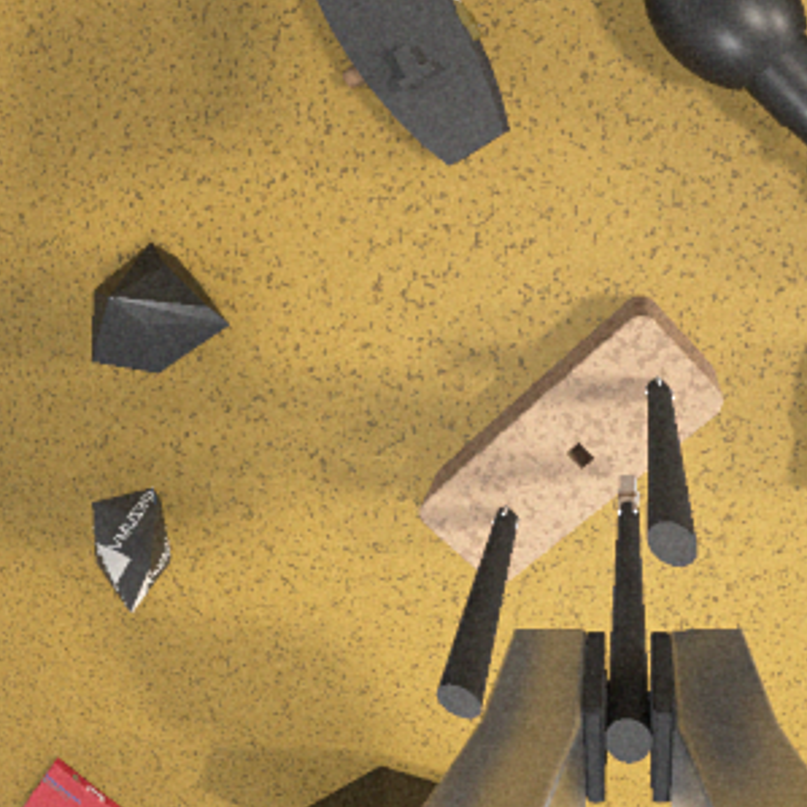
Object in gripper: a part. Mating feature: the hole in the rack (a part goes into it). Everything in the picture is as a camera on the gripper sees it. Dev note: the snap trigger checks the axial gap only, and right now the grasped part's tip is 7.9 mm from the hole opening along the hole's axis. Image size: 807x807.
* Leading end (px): (628, 484)

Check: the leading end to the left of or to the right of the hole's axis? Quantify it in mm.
9.9 mm right

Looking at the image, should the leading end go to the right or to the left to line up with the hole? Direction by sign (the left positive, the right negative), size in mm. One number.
9.9
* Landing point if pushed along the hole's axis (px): (628, 466)
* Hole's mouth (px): (580, 455)

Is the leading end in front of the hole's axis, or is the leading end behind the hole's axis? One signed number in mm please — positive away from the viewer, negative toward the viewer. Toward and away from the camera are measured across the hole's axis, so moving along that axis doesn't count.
1.6

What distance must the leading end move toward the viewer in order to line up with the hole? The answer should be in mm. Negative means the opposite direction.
1.6
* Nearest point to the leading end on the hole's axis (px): (578, 473)
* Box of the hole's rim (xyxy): [565, 442, 595, 469]

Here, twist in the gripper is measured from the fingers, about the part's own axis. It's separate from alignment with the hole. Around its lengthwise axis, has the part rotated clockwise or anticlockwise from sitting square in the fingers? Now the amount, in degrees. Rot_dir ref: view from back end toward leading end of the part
Can't tell exactly from this view: somewhere between 5 deg clockwise and 27 deg anticlockwise. A closer look or another angle would help.

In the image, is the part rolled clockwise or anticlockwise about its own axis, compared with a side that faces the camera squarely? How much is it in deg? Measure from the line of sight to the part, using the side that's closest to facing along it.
Hard to tell from this view: somewhere between 5 deg clockwise and 27 deg anticlockwise. I'd look again from closer, or from another side.

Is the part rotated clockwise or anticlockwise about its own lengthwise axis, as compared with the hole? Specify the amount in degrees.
Can't tell exactly from this view: probably between 53 deg clockwise and 21 deg clockwise. A closer look or another angle would help.
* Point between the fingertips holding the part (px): (628, 678)
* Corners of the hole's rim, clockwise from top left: (565, 453), (578, 442), (595, 458), (582, 469)
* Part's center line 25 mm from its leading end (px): (628, 552)
